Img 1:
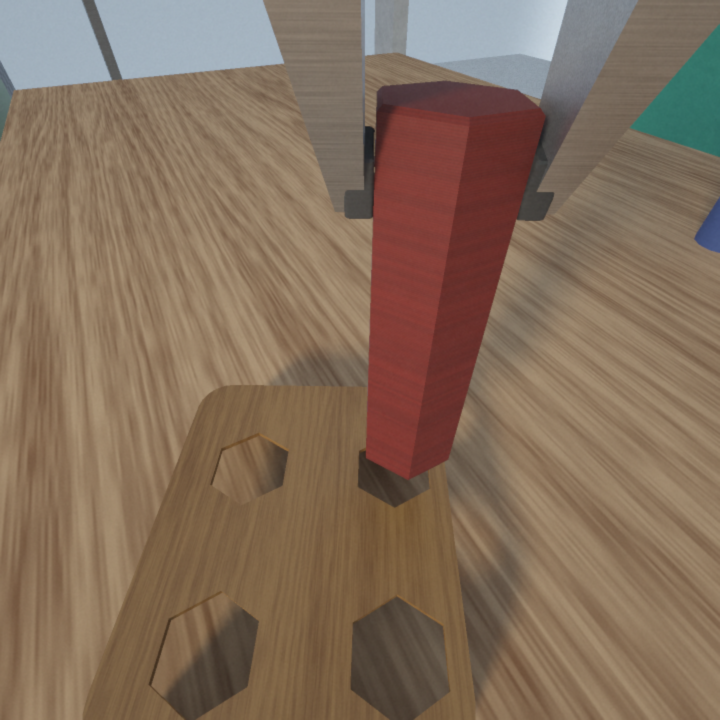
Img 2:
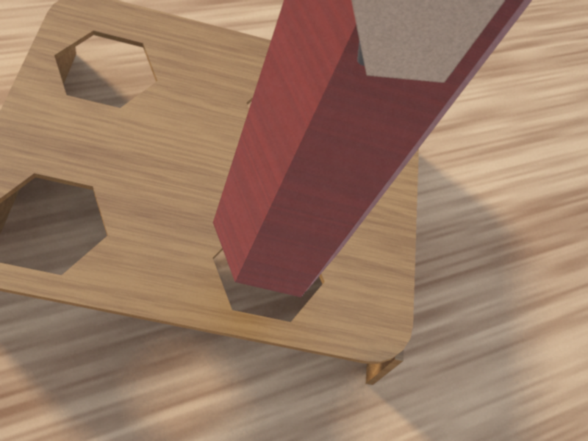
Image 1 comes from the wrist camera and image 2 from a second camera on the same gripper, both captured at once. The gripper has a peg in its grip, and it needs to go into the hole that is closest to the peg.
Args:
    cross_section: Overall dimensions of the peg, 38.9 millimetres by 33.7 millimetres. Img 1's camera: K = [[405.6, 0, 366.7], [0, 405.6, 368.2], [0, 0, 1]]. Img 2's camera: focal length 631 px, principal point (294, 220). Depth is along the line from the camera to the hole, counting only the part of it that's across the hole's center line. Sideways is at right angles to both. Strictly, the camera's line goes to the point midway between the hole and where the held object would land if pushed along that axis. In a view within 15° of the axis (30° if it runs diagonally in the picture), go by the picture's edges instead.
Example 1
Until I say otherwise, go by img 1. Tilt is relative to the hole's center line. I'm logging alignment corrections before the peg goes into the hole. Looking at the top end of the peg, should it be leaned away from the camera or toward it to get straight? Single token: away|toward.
toward

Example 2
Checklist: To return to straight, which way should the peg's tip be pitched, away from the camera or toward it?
The tip should be pitched 2° away from the camera.

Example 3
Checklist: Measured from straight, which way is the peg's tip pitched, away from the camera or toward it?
The tip is pitched 2° toward the camera.

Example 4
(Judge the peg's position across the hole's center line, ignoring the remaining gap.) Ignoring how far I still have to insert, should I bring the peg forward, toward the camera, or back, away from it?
I should bring it back.

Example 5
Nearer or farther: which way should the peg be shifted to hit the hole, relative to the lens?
Farther

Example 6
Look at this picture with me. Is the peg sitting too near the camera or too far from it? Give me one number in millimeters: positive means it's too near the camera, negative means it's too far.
+2.3 mm

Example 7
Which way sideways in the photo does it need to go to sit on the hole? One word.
left
